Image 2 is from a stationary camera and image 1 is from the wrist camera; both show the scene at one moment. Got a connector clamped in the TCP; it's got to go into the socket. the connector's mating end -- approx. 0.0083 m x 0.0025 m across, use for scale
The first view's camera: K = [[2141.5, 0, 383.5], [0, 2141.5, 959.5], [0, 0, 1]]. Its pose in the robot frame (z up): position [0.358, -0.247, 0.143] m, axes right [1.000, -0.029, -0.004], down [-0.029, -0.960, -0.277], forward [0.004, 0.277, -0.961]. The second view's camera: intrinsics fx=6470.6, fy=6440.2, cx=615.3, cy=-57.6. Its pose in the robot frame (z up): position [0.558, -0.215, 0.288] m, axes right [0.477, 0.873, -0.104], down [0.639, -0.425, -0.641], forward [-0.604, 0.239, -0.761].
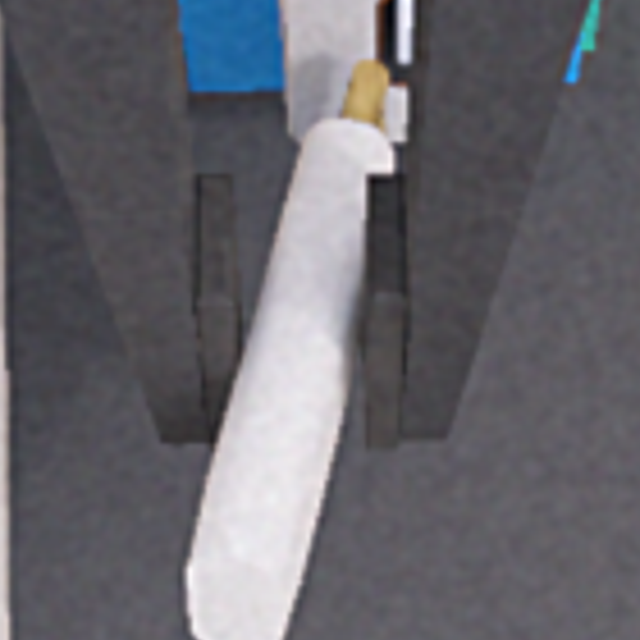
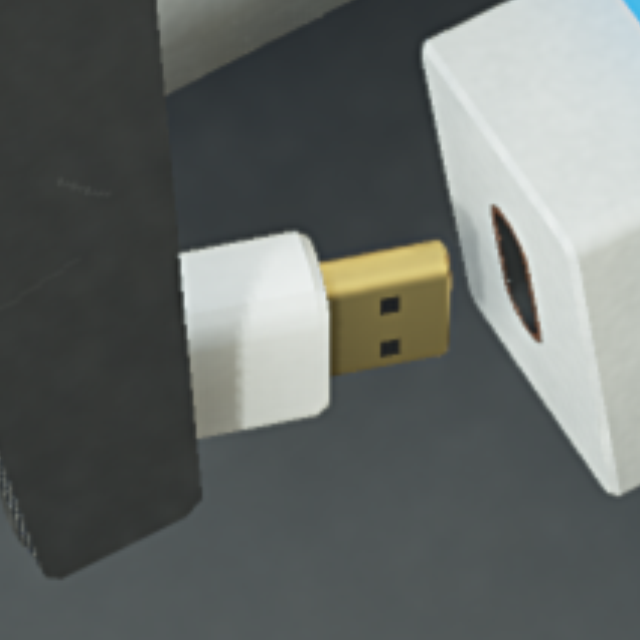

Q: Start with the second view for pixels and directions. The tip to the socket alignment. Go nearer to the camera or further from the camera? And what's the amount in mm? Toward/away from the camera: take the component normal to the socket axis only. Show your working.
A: The second view: tip at (445,296), socket at (516,274)
The first view: tip at (369,104), socket at (405,38)
Let g be the gap along the axis, d the offset away from the second view's camera, and s the offset downward in the second view
s ≈ -0.6 mm
In the second view it looks 3.9 mm out along the axis: 0.98 g + 0.2 d = 3.9
In the first view it looks -2.6 mm across the axis (right is positive): -0.62 d + 0.79 s = -2.6
Solving: g = 3.3 mm, d = 3.4 mm
Final answer: nearer, 3.4 mm
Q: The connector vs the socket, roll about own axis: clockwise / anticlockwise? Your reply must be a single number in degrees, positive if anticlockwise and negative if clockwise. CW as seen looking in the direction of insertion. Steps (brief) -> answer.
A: Across its tip, its midline runs from (439,278) to (451,314)
Matched to the socket, that would run from (439,279) to (451,314)
So it's rolled about 2° clockwise
Final answer: -2
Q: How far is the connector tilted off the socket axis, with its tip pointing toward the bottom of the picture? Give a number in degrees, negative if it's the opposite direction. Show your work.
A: Tip at (445,296)
10 mm back along its center line: (260,332)
If it were straight, that would be at (277,379)
The difference has a component of 49.7 px toward the top of the picture
At about 18.99 px/mm, that's 49.7 / 18.99 = 2.6 mm
Its rear end leans asin(2.6 / 10) = 15° that way, so its tip points toward the bottom of the picture
Final answer: 15
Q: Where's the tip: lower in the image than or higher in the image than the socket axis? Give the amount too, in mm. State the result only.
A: higher, 0.6 mm
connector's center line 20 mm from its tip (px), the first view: (309,329)
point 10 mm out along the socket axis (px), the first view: (410,164)
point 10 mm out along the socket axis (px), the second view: (348,357)
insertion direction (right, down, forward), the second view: [0.87, -0.43, 0.24]
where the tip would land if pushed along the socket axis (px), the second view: (499,269)
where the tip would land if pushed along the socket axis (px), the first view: (368,64)
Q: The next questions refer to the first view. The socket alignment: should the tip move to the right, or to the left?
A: right
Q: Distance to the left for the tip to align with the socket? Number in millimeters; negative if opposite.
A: -2.6
